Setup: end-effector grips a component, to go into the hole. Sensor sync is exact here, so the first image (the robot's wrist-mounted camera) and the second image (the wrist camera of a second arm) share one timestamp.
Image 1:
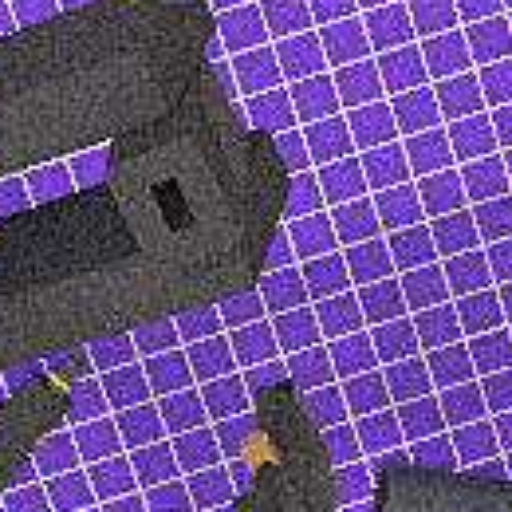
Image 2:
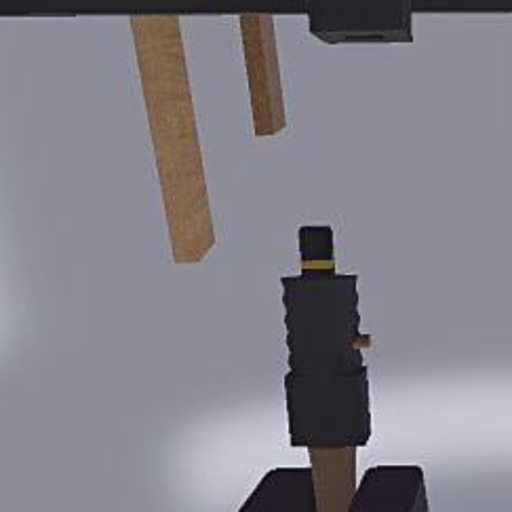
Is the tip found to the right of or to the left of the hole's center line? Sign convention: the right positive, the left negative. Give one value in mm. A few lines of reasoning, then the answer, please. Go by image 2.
Tip at [314, 225], hole at [363, 37]
Gap along the axis ≈ 23.4 mm
Pushed straight in, it lands at [301, 48]
Its miss has a component of 63.4 px to the left
Scale that way ≈ 8.2 px/mm
Offset = 63.4 / 8.2 = 7.7 mm
So: -7.7
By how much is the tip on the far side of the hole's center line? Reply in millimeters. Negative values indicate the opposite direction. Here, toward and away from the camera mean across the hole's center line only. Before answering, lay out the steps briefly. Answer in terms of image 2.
Image 2: tip at [314, 225], hole at [363, 37]
Image 1: tip at [294, 398], hole at [173, 205]
Let g be the gap along the axis, d the offset away from image 2's camera, and s the offset to the right in image 2
s ≈ -7.7 mm
In image 2 it looks 24.6 mm out along the axis: 0.99 g + 0.16 d + 0.01 s = 24.6
In image 1 it looks 11.2 mm across the axis (right is positive): 0.95 d - 0.33 s = 11.2
Solving: g = 23.5 mm, d = 9.1 mm
So: 9.1
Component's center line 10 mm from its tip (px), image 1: [295, 465]
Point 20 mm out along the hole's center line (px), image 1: [159, 308]
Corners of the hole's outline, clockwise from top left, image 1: [148, 187], [174, 176], [197, 223], [172, 234]
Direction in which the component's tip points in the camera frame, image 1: [0.00, -0.28, 0.96]
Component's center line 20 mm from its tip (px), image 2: [325, 363]
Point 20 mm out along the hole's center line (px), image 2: [373, 203]
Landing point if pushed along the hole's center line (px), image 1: [294, 267]
